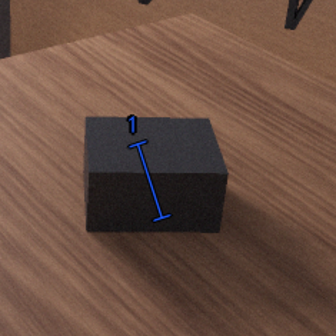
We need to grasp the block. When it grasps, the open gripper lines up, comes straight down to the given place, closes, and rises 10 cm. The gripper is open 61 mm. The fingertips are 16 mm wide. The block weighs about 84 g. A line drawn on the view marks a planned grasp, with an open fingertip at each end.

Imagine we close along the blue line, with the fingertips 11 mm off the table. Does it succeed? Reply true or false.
true
